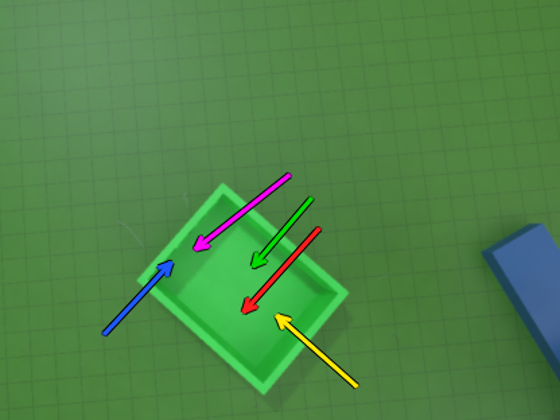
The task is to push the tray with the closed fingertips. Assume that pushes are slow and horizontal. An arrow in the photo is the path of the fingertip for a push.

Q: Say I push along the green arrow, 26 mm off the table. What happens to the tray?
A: It slides along with almost no turn.
